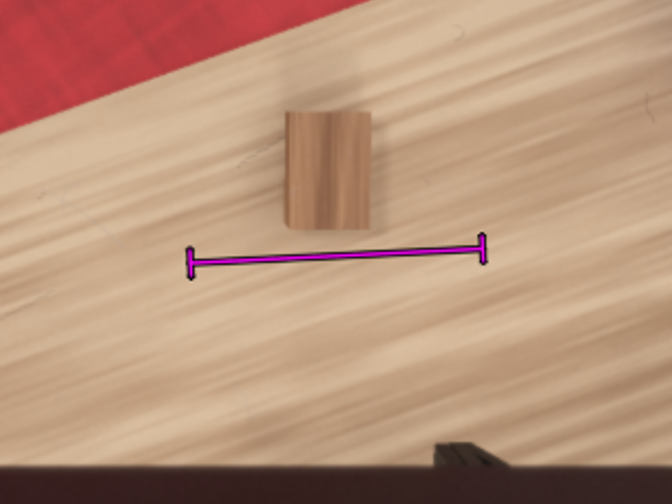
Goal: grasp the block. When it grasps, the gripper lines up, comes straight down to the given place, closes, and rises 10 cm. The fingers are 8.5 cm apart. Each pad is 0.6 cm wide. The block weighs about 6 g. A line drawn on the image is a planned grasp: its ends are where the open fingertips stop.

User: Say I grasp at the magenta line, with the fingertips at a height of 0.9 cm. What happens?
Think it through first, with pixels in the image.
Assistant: Open fingertips: (190, 263) and (482, 248)
Way in: clear.
Between the pads: nothing. They close 0.5 cm to the side of it.
Answer: The fingers miss it, and close on air.
